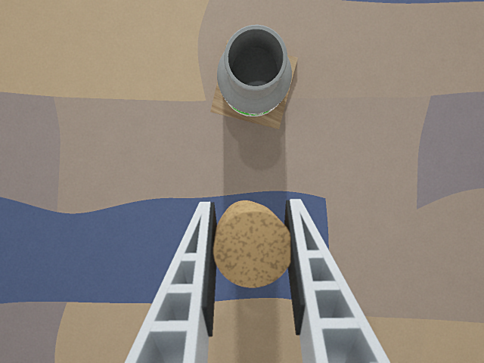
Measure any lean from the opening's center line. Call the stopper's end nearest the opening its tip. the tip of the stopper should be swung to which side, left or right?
right
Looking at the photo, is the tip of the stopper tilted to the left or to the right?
To the left.
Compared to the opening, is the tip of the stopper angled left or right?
Left.
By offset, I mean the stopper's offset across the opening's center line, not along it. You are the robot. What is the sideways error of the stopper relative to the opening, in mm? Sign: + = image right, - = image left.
-3.5 mm
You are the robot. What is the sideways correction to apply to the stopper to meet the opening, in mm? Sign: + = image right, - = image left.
+3.5 mm
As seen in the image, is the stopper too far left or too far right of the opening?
Too far left
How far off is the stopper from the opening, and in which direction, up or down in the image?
55.8 mm down
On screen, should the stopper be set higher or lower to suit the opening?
higher
